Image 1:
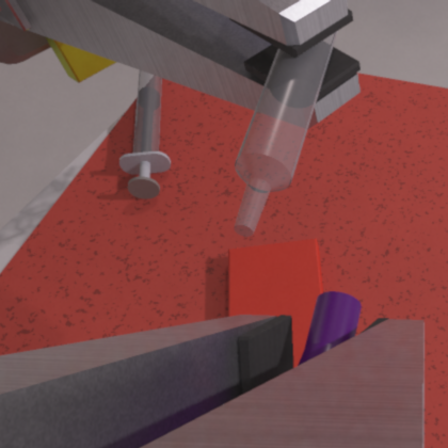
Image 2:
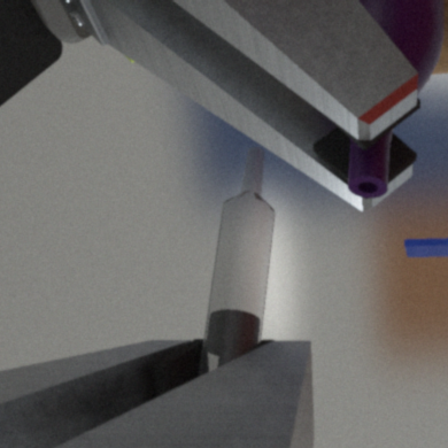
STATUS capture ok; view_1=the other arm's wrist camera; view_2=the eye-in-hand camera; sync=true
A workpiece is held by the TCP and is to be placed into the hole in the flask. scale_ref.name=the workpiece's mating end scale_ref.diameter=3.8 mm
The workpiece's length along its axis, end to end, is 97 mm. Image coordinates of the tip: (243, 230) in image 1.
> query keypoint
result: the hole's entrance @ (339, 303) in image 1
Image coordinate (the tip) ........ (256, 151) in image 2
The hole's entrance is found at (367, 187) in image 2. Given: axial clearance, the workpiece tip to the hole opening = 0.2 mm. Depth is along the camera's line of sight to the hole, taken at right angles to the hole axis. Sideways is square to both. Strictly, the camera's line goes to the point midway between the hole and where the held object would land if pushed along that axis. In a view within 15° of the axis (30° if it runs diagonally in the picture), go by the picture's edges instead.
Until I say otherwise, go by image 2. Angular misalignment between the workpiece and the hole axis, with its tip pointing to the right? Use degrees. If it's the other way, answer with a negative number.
0
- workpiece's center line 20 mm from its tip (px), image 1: (273, 145)
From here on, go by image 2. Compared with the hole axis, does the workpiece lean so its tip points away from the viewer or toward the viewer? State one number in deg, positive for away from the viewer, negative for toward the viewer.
0
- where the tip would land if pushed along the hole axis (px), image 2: (256, 151)
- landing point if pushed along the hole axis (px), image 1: (243, 231)
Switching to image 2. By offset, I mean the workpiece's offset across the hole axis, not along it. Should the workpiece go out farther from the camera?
Yes
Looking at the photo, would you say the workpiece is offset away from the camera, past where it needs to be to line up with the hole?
No
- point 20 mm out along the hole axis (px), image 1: (357, 223)
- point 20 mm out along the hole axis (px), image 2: (362, 273)
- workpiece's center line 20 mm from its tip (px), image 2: (244, 243)
